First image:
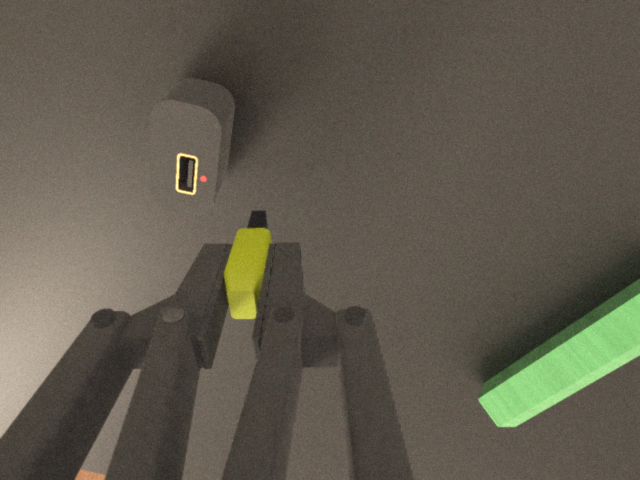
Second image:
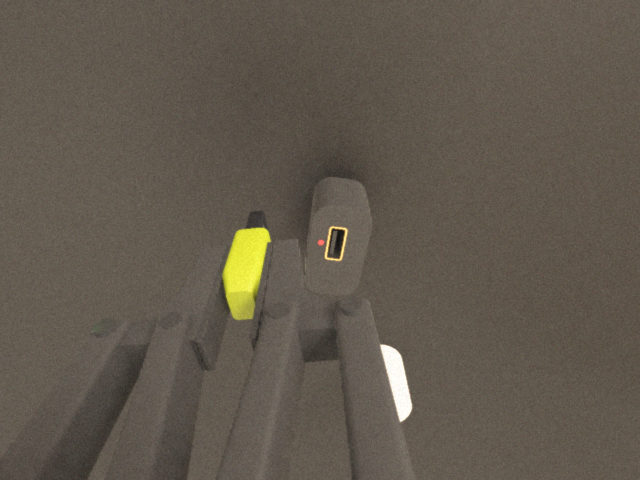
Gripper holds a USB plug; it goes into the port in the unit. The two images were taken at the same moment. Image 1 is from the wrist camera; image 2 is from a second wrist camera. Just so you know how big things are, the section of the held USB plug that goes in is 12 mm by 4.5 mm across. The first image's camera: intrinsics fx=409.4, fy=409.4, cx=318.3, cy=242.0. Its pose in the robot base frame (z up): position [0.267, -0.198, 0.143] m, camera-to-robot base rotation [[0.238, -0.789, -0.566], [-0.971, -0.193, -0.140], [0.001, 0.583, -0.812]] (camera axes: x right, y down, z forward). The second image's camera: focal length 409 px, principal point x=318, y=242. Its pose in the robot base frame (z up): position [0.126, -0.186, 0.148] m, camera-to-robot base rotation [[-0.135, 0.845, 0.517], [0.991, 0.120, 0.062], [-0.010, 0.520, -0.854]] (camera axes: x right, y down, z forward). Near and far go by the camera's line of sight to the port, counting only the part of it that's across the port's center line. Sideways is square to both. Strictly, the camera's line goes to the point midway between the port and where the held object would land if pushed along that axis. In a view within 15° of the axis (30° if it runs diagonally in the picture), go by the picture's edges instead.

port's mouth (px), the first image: x=186, y=174
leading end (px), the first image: x=260, y=226
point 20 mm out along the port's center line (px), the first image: x=168, y=206
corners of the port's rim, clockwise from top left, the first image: x=179, y=154, x=196, y=158, x=193, y=193, x=177, y=189
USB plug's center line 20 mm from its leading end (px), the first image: x=252, y=263
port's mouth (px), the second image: x=335, y=244
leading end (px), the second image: x=260, y=226
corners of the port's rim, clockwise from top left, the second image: x=331, y=227, x=346, y=229, x=340, y=259, x=326, y=257
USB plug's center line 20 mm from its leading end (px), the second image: x=252, y=263
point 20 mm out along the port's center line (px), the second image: x=337, y=277
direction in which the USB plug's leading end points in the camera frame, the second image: [0.00, -0.55, 0.83]
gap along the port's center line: 8.6 mm
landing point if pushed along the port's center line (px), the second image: x=263, y=214
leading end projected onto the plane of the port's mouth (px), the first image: x=263, y=212
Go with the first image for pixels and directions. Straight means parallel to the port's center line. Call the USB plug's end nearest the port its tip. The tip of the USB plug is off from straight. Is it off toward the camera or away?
away
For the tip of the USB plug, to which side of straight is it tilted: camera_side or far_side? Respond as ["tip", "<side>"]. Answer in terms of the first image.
["tip", "far_side"]
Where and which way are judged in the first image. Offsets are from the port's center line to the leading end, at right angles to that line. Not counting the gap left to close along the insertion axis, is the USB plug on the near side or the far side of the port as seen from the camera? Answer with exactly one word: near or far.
far
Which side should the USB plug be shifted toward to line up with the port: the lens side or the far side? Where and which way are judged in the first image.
the lens side
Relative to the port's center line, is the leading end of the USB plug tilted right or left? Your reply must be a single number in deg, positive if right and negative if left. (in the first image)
+1
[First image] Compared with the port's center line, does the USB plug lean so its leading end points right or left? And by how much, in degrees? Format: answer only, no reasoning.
1° right
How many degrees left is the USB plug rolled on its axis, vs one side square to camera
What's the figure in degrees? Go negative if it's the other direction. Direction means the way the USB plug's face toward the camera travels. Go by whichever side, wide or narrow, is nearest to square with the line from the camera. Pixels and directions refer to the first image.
+16
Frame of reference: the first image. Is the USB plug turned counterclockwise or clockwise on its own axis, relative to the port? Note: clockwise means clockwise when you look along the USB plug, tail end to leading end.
counterclockwise
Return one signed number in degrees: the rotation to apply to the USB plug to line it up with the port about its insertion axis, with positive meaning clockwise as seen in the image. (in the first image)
15
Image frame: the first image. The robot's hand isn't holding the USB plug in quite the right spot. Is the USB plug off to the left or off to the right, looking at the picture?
It's off to the right.
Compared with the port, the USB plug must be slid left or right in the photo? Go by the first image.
Left
